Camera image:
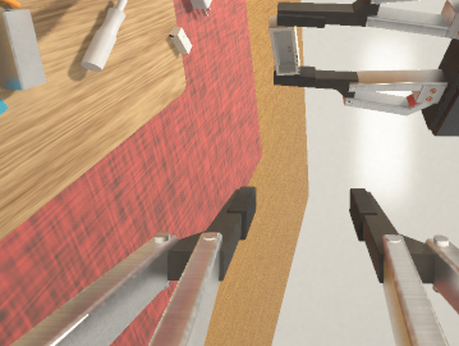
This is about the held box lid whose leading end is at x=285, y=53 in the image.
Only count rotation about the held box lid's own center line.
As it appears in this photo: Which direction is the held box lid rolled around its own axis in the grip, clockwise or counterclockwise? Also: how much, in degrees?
counterclockwise, 9.9 degrees
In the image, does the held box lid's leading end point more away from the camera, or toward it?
toward
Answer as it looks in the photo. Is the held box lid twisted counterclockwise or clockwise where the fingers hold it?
counterclockwise
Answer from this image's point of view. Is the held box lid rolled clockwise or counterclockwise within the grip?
counterclockwise
